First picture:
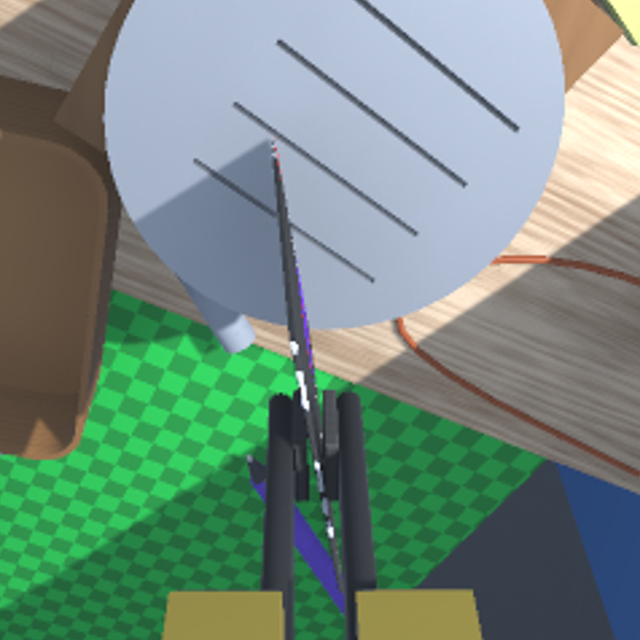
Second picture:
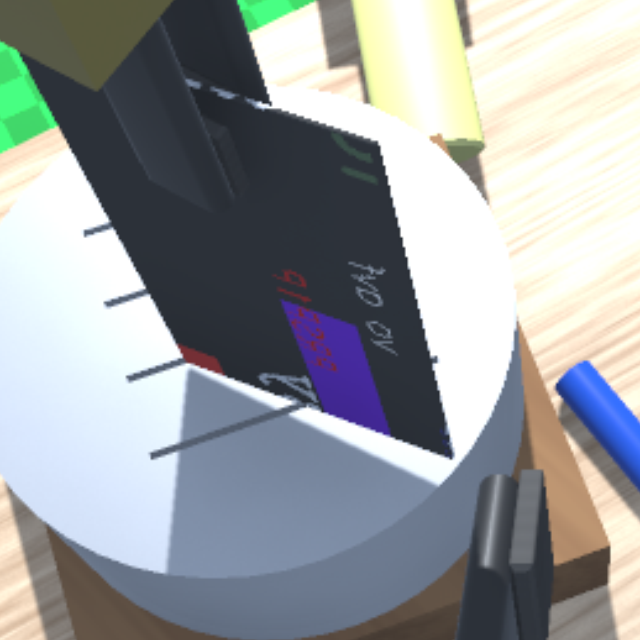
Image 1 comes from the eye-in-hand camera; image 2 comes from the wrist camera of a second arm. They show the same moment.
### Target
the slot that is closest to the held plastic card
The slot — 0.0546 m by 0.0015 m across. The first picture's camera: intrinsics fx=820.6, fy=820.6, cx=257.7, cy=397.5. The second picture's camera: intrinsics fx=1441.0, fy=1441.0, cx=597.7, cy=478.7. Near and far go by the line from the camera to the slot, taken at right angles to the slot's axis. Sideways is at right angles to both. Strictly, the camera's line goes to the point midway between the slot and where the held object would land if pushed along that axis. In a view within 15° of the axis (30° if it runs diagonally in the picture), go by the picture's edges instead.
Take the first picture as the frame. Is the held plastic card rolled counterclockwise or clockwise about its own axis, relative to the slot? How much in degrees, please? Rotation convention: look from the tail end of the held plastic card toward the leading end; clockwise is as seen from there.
44° clockwise
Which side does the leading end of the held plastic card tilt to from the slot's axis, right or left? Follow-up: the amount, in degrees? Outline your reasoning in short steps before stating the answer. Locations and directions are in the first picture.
Leading end at (292, 245)
50 mm back along its center line: (305, 358)
If it were straight, that would be at (290, 373)
The difference has a component of 14.4 px right
At about 5.1 px/mm, that's 14.4 / 5.1 = 2.8 mm
Its tail end leans asin(2.8 / 50) = 3° that way, so its leading end points left
So: 3° left
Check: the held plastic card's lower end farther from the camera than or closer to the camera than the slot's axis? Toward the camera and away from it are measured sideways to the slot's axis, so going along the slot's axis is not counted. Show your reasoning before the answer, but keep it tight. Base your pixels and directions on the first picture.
The first picture: leading end at (292, 245), slot at (287, 223)
The second picture: leading end at (318, 408), slot at (296, 406)
Let g be the gap along the axis, d the offset away from the first picture's camera, and s the offset to the right in the first picture
s ≈ 1.1 mm
In the first picture it looks 5.3 mm out along the axis: 0.47 g + 0.88 d - 0.01 s = 5.3
In the second picture it looks -1.8 mm out along the axis: 0.44 g - 0.77 d + 0.47 s = -1.8
Solving: g = 2.7 mm, d = 4.6 mm
So: farther
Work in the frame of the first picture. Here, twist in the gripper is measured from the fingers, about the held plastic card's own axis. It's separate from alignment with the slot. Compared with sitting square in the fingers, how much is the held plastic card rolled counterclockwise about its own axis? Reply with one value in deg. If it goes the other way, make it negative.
7
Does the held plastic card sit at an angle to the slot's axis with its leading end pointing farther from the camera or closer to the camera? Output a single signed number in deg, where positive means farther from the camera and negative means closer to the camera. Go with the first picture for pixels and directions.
4
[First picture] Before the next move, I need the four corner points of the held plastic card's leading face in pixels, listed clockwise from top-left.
(271, 144), (275, 143), (309, 333), (306, 333)
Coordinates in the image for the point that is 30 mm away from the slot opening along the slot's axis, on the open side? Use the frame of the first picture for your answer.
(286, 291)
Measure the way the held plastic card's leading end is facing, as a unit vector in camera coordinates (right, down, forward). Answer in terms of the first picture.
[-0.02, -0.59, 0.81]
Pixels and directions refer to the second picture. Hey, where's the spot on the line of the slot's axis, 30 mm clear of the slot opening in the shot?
(262, 332)
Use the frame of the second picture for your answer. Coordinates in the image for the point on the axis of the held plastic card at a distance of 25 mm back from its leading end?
(288, 335)
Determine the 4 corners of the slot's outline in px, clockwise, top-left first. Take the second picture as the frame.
(154, 451), (432, 356), (435, 363), (156, 458)
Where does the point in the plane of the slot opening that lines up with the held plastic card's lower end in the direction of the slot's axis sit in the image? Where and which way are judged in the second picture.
(320, 414)
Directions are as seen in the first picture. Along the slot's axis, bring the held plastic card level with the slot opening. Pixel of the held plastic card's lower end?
(292, 240)
